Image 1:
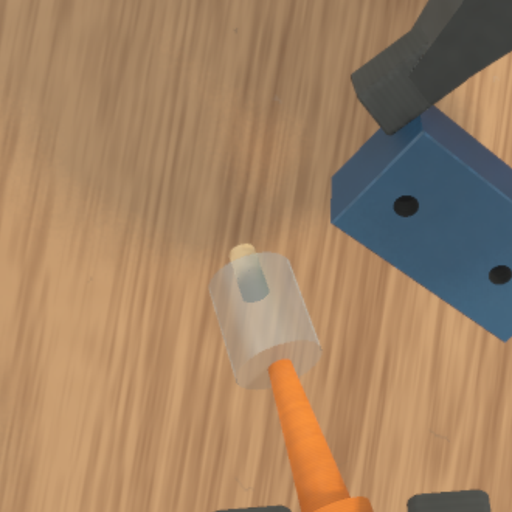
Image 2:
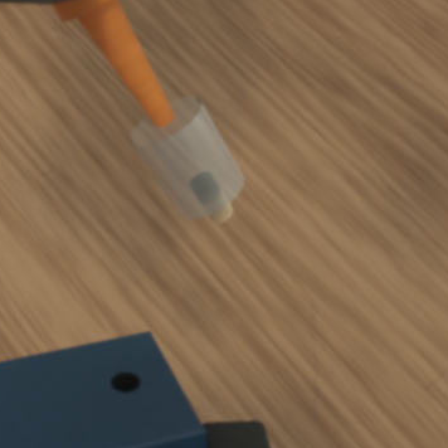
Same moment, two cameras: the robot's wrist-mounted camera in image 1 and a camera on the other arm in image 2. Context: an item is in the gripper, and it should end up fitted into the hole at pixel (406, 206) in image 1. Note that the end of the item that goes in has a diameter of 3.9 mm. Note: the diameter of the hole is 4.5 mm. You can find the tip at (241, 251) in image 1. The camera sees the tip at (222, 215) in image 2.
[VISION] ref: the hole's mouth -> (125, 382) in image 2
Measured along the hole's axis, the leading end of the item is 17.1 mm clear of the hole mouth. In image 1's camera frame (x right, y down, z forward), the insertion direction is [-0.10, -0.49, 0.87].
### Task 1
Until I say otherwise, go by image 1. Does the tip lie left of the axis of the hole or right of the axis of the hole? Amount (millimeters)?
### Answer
Left, 26.1 mm
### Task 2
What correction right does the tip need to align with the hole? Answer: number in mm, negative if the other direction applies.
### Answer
26.1
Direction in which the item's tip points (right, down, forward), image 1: [-0.39, -0.73, 0.56]
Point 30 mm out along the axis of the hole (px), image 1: (419, 318)
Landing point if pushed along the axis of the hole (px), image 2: (220, 302)
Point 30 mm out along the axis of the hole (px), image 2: (117, 201)
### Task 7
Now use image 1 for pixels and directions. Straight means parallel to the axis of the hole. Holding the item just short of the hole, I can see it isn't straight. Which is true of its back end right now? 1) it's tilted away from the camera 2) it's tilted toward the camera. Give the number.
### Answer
1
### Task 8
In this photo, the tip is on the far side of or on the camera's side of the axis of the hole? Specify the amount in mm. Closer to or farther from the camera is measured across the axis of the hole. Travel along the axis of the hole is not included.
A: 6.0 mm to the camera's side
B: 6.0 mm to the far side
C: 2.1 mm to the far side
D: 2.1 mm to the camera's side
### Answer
D
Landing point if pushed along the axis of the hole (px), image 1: (252, 192)
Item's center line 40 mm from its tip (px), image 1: (326, 506)
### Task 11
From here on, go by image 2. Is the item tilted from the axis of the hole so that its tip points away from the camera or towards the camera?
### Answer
Away
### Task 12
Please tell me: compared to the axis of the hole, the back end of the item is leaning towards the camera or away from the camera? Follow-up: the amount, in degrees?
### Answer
Towards, 8 deg
